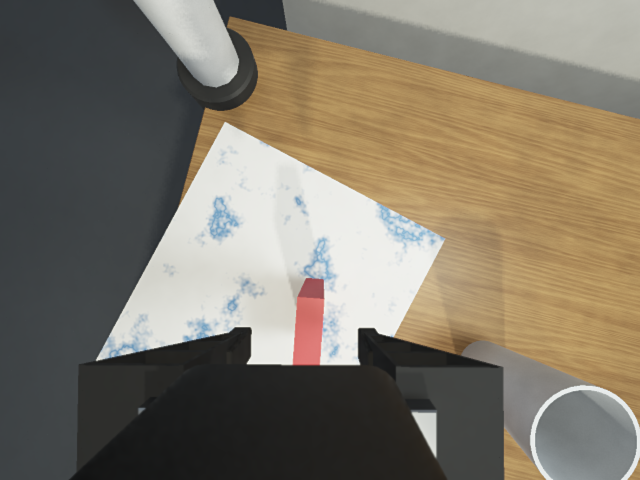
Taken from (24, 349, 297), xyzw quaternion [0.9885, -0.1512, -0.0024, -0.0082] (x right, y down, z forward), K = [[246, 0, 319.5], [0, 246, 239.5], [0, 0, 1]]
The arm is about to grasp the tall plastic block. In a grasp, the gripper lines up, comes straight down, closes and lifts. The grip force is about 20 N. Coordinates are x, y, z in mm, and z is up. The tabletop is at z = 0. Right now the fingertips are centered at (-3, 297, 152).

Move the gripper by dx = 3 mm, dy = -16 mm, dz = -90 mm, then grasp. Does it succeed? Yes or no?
Yes

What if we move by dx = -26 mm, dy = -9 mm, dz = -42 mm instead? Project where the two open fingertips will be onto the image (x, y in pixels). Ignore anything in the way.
(239, 341) and (320, 341)

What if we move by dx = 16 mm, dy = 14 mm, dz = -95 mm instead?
(291, 284) and (354, 284)
